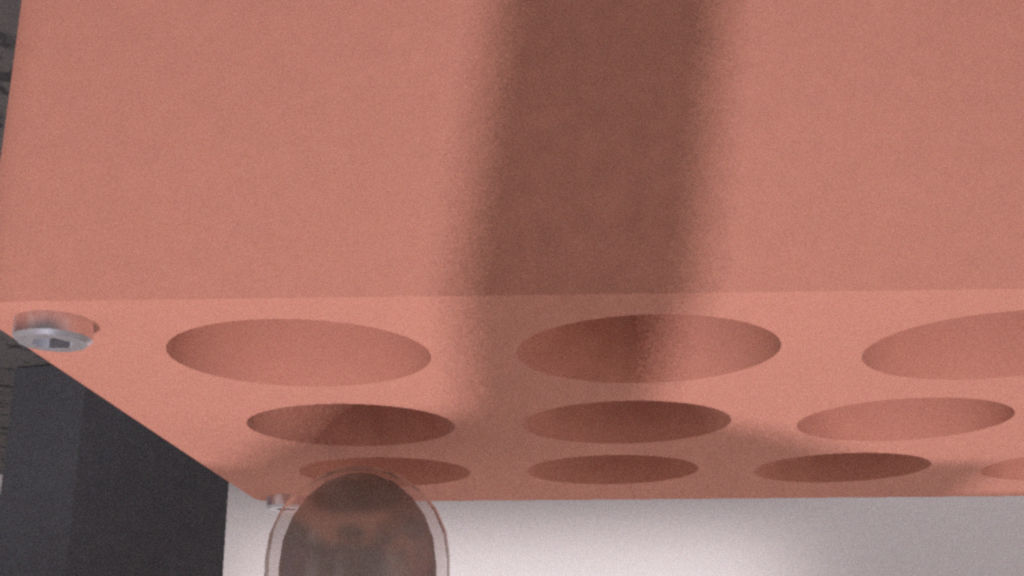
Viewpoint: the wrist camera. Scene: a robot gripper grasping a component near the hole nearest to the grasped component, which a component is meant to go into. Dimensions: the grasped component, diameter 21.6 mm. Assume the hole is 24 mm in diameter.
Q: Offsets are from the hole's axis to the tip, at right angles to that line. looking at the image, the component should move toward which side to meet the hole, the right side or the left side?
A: the left side

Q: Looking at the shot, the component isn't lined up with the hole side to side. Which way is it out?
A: Right

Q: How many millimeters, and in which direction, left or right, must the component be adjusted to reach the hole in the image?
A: 1.1 mm, left

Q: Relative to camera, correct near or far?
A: Near
